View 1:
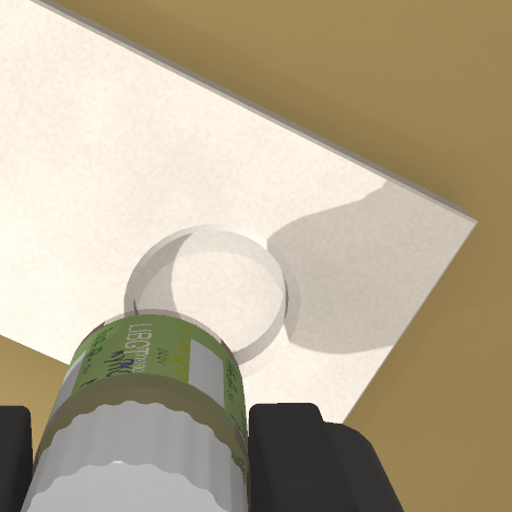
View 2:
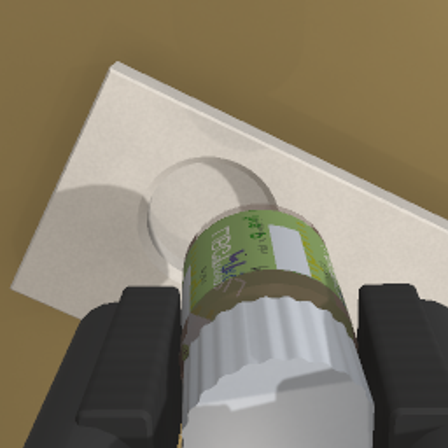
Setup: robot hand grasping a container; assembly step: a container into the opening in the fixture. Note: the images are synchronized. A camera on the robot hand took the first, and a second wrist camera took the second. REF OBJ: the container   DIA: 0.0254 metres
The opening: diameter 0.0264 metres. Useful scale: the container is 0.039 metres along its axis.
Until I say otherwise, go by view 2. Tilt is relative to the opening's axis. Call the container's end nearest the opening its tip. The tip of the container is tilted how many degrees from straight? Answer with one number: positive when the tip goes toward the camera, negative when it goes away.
+3.9°
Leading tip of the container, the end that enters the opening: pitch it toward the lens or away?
Away
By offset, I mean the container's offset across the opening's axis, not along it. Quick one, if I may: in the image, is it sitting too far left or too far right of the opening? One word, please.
right
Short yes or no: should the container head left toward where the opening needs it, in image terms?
Yes
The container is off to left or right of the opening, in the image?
Right
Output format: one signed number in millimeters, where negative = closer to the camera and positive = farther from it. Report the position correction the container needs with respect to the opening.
3.4
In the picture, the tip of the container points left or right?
left
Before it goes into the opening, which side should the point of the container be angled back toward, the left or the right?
It should be angled back toward the right.
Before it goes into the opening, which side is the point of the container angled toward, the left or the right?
It's angled toward the left.
